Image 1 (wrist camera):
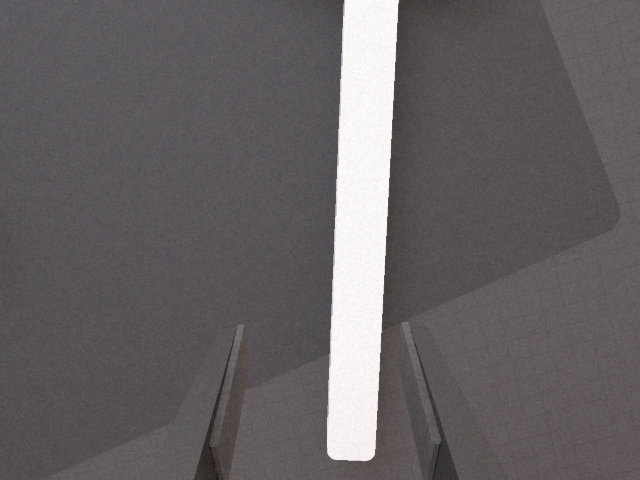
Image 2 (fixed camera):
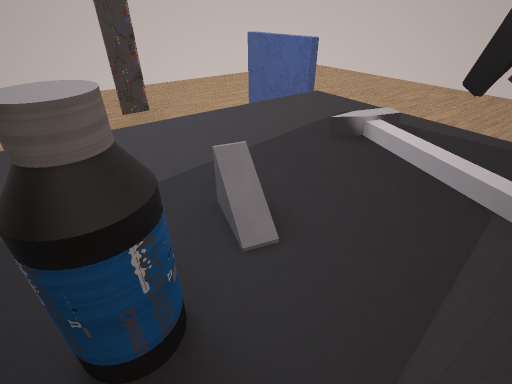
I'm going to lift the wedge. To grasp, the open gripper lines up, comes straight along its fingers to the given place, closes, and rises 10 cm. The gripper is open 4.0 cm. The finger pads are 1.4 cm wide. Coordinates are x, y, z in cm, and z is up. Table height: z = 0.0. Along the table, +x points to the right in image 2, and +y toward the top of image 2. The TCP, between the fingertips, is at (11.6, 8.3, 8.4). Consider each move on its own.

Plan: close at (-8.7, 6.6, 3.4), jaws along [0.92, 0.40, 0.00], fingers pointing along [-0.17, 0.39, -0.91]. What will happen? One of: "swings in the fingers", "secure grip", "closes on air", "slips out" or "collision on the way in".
collision on the way in

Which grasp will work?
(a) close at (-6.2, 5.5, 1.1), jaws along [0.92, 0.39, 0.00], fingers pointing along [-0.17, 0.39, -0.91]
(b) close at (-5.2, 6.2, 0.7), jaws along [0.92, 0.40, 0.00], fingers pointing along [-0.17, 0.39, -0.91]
(a)

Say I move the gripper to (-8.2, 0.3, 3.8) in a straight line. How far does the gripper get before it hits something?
About 20.5 cm
